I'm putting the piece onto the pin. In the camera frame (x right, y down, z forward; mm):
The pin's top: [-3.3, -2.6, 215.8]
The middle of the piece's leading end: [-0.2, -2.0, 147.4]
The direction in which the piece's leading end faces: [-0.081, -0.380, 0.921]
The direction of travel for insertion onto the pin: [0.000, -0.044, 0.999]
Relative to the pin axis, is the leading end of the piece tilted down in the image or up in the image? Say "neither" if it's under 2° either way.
up
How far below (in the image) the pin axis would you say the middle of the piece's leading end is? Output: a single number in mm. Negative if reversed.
-2.4
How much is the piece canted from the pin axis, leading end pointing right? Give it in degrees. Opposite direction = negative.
-4.6
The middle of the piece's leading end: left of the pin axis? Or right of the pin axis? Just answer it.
right
